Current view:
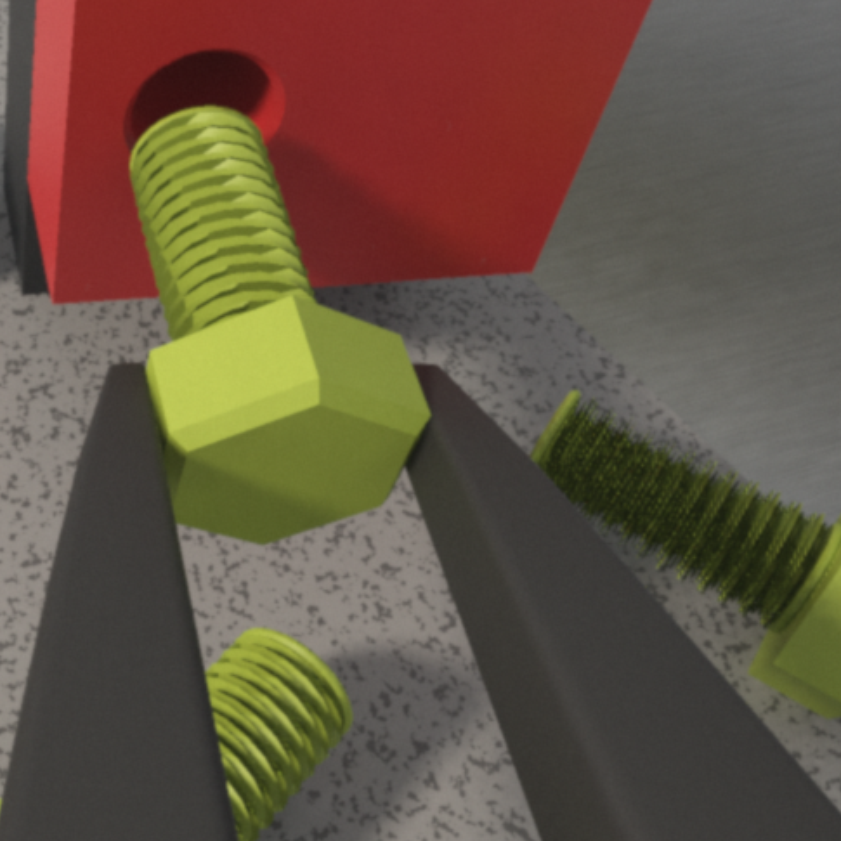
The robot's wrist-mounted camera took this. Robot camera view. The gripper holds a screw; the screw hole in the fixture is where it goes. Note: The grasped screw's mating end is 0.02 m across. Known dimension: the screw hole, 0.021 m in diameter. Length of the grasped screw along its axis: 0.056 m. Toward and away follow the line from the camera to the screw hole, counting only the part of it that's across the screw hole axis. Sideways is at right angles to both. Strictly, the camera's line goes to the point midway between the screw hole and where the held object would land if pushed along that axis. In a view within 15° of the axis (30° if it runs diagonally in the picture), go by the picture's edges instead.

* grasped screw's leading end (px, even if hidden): [194, 154]
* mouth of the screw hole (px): [204, 116]
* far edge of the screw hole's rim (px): [220, 166]
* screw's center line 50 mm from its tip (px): [275, 435]
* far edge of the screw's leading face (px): [208, 193]
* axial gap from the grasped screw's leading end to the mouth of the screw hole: 2.7 mm
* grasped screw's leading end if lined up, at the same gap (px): [208, 128]
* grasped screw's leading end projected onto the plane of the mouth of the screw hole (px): [190, 142]
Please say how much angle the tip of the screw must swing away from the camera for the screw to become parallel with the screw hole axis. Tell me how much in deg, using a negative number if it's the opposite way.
4
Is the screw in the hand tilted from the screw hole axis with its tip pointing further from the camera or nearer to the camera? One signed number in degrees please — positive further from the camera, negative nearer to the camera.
-4
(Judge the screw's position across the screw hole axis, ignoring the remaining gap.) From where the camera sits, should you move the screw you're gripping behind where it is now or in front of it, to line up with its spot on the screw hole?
In front
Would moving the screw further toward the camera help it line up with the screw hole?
Yes
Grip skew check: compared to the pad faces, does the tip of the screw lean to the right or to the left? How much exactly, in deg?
left, 5°
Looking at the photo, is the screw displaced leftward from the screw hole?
Yes
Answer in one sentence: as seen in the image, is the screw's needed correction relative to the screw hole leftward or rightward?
Its needed correction is rightward.
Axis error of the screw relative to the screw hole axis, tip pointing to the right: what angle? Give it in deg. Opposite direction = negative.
2
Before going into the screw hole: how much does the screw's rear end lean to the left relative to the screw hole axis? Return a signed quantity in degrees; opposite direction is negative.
2
